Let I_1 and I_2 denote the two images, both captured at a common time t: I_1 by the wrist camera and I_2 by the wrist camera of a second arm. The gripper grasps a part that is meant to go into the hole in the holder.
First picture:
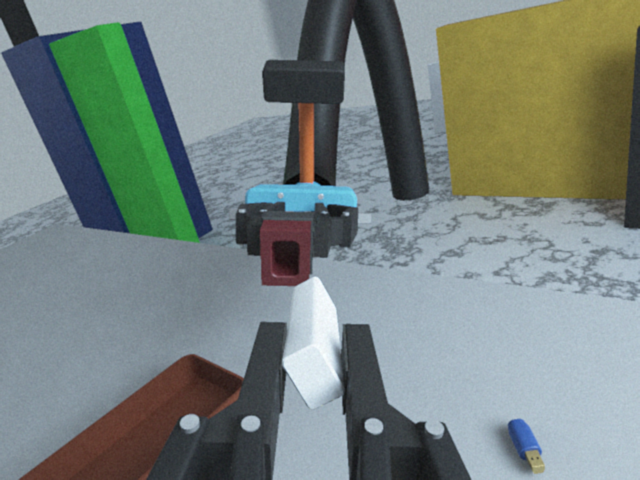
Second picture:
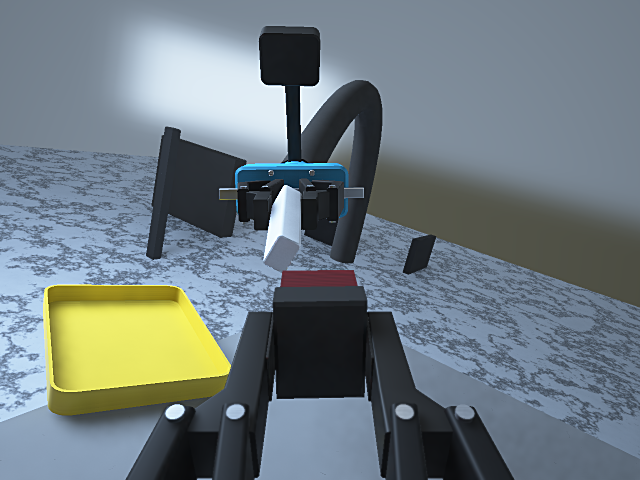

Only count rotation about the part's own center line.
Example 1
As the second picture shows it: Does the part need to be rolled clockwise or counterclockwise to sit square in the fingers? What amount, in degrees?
Counterclockwise, 30°
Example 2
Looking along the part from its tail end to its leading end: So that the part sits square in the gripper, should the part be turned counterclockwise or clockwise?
Clockwise
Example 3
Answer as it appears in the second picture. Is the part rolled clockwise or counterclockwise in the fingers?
Clockwise
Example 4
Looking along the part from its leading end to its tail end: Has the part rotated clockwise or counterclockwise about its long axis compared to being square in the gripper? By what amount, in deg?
Clockwise, 30°
